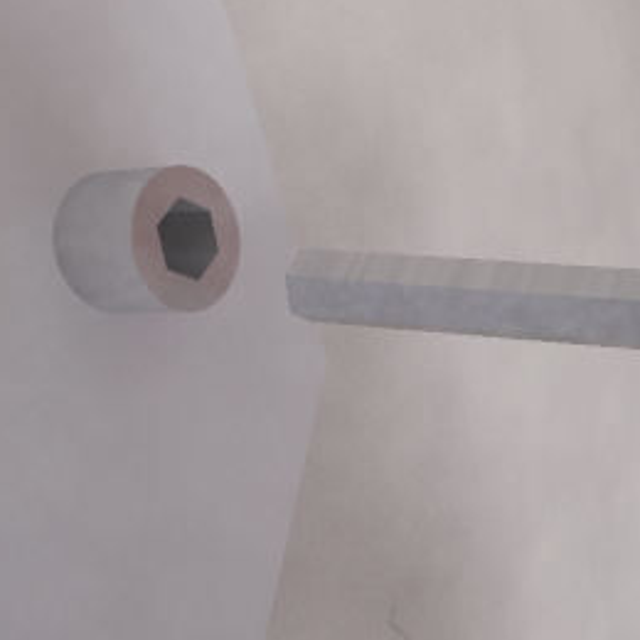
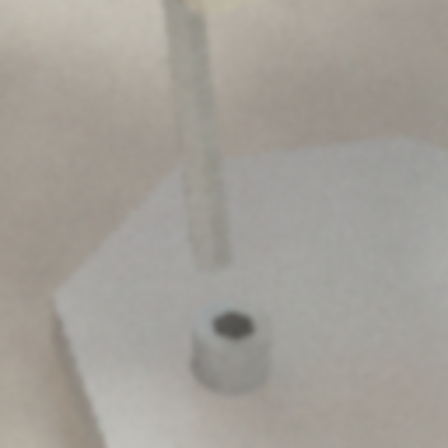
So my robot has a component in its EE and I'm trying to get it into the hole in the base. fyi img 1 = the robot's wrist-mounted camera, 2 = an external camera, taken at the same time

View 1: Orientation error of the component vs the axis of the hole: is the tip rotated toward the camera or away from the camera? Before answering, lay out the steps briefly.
Tip at (302, 285)
20 mm back along its center line: (547, 303)
If it were straight, that would be at (532, 281)
The difference has a component of 18.0 px away from the camera
At about 6.1 px/mm, that's 18.0 / 6.1 = 3.0 mm
Its back end leans asin(3.0 / 20) = 9° that way, so its tip points toward the camera
=> toward

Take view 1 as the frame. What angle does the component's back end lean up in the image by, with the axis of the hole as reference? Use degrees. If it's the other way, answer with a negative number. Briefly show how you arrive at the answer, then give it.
Tip at (302, 285)
20 mm back along its center line: (547, 303)
If it were straight, that would be at (532, 281)
The difference has a component of 23.3 px down in the image
At about 14.07 px/mm, that's 23.3 / 14.07 = 1.7 mm
Its back end leans asin(1.7 / 20) = 5° that way, so its tip points up in the image
=> -5

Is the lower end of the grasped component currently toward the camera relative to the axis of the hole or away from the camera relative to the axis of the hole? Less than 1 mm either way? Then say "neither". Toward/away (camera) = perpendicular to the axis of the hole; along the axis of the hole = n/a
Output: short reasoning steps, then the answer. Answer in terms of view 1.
View 1: tip at (302, 285), hole at (189, 239)
View 2: tip at (213, 263), hole at (233, 325)
Let g be the gap along the axis, d the offset away from view 1's camera, and s the offset downward in view 1
s ≈ 3.8 mm
In view 1 it looks 8.1 mm out along the axis: 0.72 g + 0.7 d - 0.02 s = 8.1
In view 2 it looks -3.4 mm across the axis (right is positive): -1.0 d + 0.04 s = -3.4
Solving: g = 7.9 mm, d = 3.6 mm
=> away
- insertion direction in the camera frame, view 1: [-0.90, -0.01, 0.43]
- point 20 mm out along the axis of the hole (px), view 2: (240, 215)
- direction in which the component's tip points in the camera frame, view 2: [0.07, 0.78, 0.62]
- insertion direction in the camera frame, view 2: [-0.07, 0.72, 0.69]
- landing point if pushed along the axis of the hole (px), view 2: (210, 305)
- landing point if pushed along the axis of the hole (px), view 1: (224, 286)
